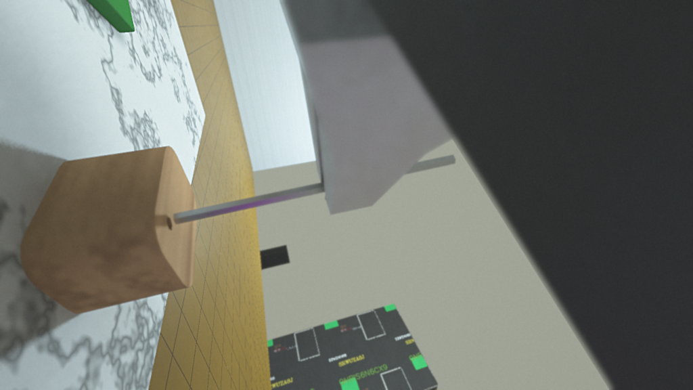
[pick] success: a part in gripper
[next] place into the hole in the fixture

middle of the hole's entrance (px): x=169, y=223
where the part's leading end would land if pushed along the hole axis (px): x=169, y=220
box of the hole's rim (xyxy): [166, 216, 172, 230]
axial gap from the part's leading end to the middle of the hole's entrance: 1.4 mm
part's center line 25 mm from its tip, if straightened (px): x=268, y=200
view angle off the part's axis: 72.6 degrees
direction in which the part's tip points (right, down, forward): [-0.96, 0.21, -0.20]

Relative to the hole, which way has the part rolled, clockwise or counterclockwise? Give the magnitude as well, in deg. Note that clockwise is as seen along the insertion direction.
Unclear from this view: somewhere between 4.0 degrees counterclockwise and 42.0 degrees counterclockwise. I'd look again from closer, or from another side.

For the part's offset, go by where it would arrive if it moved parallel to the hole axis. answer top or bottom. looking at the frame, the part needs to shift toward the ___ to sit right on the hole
bottom

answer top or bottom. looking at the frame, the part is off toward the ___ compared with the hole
top

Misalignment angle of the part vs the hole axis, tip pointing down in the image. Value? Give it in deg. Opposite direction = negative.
1.1

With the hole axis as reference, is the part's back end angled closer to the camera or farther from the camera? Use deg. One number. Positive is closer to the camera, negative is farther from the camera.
1.1
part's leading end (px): x=175, y=219
